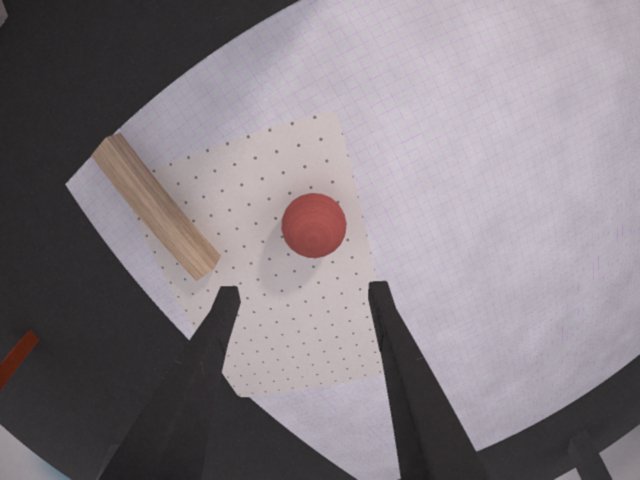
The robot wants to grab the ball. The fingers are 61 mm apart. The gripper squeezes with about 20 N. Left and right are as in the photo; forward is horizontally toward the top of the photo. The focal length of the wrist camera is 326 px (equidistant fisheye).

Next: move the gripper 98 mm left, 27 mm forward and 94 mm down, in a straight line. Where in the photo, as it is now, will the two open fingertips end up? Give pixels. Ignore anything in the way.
(140, 188) and (212, 181)

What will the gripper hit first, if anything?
Nothing
